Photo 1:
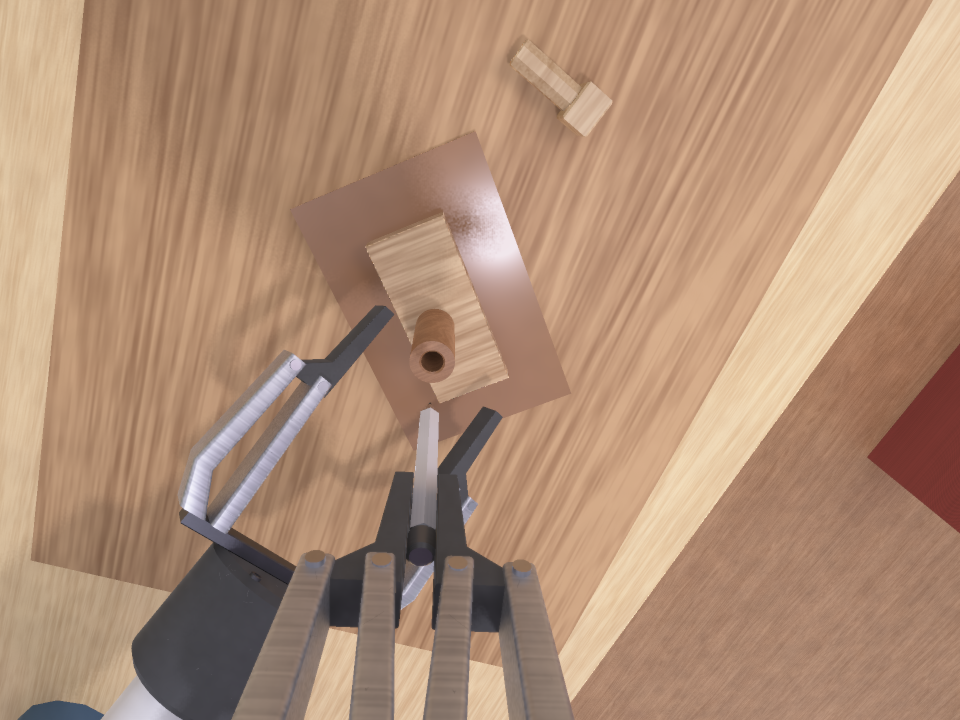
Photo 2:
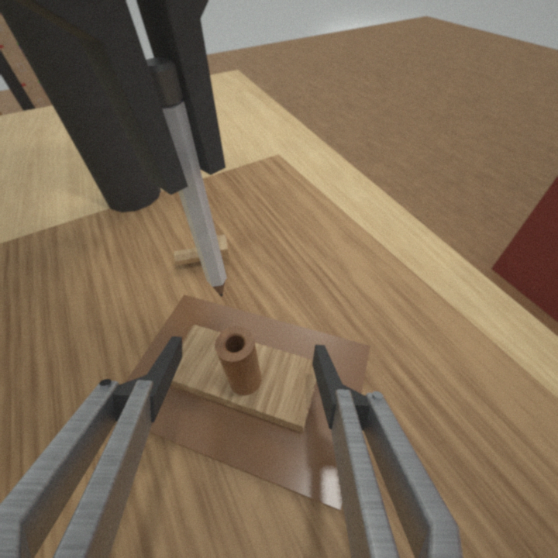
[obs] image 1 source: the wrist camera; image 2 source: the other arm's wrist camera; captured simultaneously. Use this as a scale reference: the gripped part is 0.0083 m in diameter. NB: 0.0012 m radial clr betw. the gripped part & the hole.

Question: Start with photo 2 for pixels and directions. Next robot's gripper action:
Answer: It's lined up and straight, so slide it straight in.
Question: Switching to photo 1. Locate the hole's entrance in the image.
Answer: (432, 362)
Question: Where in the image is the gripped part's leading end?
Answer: (430, 403)
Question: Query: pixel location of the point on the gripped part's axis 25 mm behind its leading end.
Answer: (428, 434)
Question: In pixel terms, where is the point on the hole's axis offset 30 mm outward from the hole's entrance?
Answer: (429, 389)
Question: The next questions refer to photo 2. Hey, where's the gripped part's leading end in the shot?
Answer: (221, 296)
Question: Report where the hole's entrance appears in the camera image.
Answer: (234, 343)
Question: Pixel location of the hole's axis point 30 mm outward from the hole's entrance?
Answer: (225, 312)
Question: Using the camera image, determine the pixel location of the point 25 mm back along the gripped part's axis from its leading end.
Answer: (210, 256)
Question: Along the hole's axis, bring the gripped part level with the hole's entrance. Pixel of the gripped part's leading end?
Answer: (235, 342)
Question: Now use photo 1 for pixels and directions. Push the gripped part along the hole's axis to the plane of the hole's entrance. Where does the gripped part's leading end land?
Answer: (433, 362)
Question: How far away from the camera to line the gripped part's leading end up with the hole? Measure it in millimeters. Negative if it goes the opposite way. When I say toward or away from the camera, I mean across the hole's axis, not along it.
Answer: -0.1
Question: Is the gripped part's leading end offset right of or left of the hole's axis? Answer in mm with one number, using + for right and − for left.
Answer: 0.5
